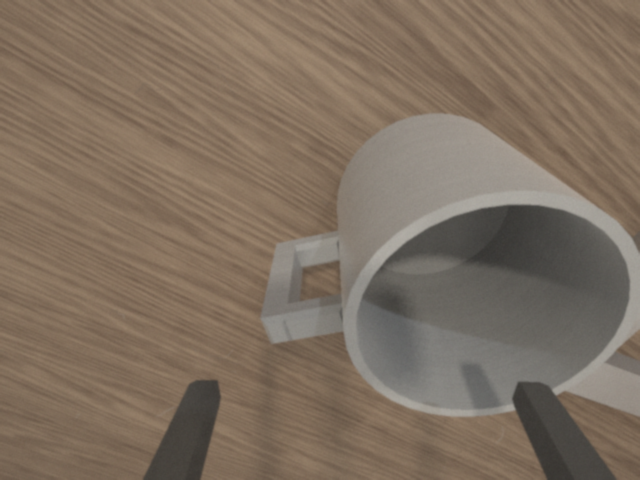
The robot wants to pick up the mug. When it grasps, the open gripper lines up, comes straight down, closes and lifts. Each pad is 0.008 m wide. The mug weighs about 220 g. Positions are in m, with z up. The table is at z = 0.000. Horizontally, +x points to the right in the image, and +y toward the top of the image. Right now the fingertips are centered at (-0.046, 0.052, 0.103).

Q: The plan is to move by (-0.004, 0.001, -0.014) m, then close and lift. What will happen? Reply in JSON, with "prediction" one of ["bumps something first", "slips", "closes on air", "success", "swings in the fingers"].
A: {"prediction": "closes on air"}

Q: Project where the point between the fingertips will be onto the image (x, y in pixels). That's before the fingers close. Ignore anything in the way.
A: (346, 343)

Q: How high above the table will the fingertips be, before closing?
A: 0.088 m

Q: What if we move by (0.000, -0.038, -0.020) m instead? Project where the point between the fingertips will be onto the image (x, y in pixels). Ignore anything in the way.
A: (354, 415)

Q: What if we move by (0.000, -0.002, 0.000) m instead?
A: (365, 393)
